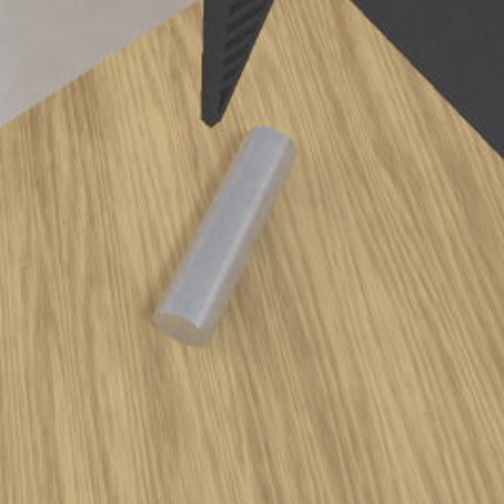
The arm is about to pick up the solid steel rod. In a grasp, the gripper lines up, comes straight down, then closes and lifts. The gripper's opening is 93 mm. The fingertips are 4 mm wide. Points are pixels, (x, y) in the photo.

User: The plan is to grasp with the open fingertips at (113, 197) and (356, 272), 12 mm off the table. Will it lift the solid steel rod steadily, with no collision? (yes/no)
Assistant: yes
